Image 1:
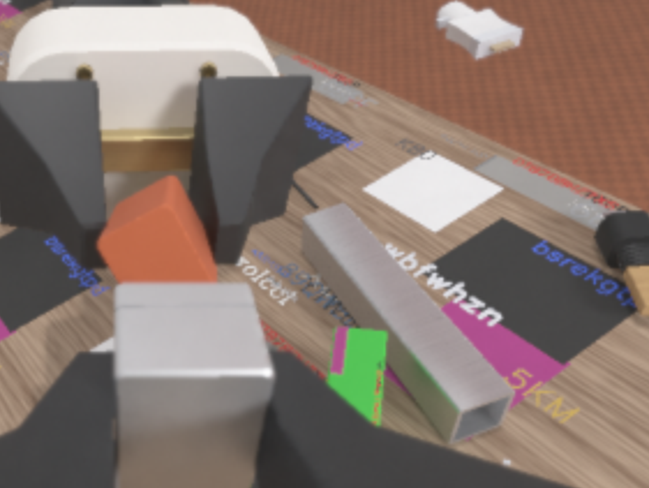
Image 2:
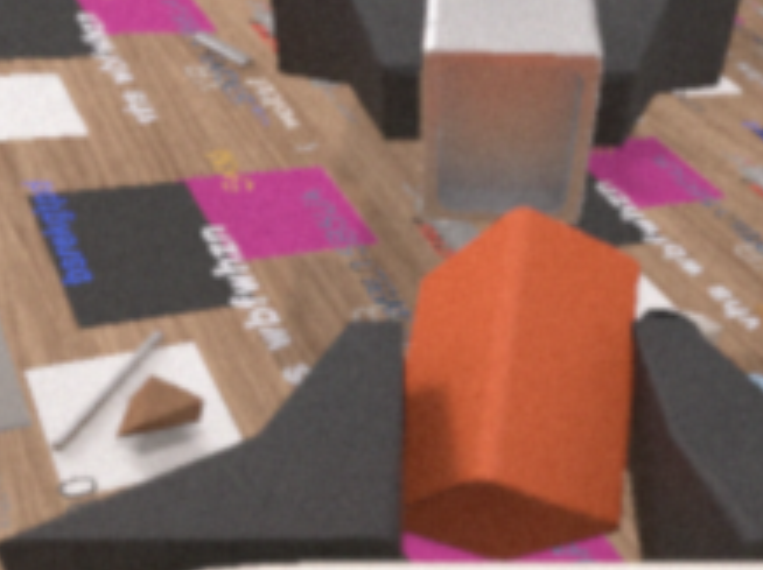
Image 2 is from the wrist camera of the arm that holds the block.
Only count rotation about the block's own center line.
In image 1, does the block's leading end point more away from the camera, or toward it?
toward
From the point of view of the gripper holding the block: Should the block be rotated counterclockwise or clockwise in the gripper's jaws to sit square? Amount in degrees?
29 degrees counterclockwise
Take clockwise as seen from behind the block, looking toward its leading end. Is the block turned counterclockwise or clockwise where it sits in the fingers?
clockwise
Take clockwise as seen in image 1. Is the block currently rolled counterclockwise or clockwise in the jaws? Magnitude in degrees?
29 degrees counterclockwise
